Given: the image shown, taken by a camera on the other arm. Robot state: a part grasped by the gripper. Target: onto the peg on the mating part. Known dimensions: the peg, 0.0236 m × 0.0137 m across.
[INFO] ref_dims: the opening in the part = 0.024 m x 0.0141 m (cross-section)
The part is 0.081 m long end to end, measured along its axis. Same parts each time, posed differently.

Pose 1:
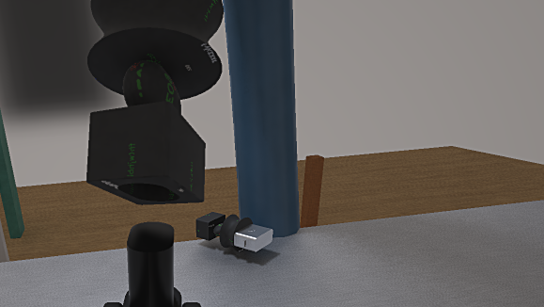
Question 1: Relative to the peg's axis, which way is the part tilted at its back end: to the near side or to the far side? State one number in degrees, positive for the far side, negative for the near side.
29
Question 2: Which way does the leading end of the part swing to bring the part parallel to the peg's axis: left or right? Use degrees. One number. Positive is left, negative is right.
-3
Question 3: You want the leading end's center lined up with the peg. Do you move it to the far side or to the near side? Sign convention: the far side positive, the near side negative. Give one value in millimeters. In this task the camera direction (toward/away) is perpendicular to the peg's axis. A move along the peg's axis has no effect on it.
0
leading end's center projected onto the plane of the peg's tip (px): (150, 235)
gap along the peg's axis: 13 mm

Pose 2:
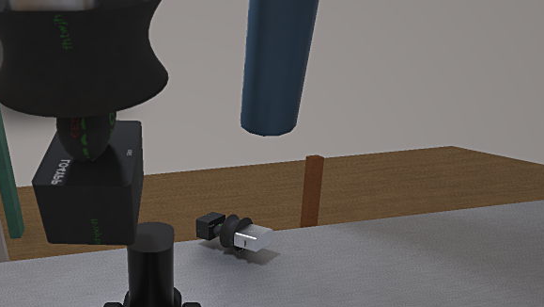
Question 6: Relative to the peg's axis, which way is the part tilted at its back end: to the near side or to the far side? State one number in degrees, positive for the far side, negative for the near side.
-19
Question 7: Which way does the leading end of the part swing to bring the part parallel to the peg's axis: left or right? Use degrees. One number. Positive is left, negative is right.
2
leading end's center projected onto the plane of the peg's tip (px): (102, 236)
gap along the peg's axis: 10 mm
